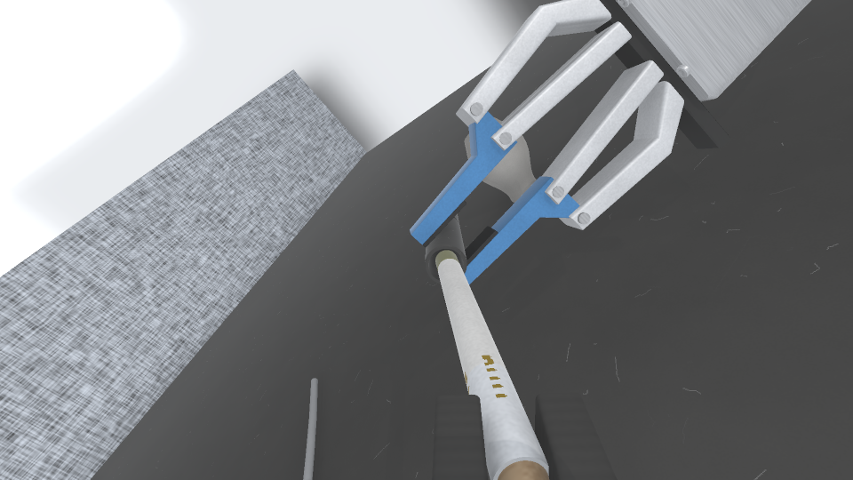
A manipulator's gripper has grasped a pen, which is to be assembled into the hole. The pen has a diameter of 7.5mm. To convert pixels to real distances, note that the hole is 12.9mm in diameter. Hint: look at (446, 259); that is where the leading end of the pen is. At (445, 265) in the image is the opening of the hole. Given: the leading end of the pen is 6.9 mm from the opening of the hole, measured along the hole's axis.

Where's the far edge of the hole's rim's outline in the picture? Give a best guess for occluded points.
(447, 281)

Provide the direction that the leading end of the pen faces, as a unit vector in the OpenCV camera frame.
[-0.05, -0.24, 0.97]

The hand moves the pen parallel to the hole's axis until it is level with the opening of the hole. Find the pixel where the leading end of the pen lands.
(445, 252)

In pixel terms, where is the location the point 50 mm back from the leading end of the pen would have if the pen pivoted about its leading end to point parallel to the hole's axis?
(451, 337)

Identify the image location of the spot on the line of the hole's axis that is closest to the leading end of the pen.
(446, 272)

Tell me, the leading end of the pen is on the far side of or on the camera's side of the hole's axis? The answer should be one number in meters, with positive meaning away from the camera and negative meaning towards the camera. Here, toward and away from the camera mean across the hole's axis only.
-0.005

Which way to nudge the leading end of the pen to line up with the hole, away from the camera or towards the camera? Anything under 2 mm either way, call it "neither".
away

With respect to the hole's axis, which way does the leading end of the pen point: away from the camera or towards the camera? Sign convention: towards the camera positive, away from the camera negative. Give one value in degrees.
-4.1

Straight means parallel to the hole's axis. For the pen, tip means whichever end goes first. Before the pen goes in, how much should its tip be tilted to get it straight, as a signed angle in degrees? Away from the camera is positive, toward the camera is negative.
-4.1°

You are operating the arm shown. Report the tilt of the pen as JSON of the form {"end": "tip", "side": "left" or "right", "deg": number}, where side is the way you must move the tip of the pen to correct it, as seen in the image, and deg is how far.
{"end": "tip", "side": "right", "deg": 4.5}

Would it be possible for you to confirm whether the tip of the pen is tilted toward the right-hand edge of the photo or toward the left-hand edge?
It is tilted toward the left-hand edge.

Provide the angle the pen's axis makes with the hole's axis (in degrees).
6.0 deg
